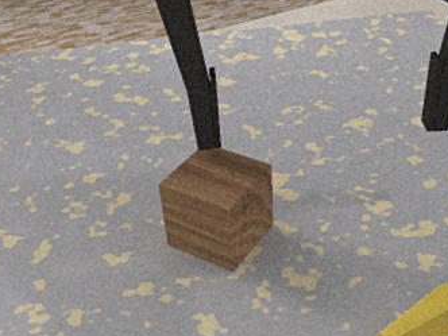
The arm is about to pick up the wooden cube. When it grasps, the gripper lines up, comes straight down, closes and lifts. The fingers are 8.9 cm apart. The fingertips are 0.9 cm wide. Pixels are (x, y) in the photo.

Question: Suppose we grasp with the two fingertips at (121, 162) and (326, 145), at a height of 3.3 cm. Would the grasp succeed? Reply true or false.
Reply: false
